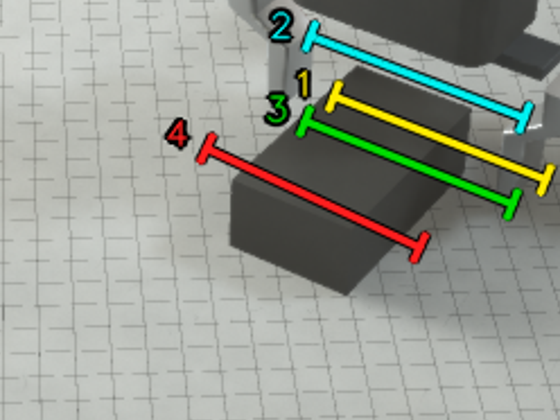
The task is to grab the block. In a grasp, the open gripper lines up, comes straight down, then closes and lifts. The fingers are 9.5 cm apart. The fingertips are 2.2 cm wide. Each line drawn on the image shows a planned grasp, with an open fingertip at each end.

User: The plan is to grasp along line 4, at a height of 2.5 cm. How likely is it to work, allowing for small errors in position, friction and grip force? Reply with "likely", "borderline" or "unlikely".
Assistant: likely
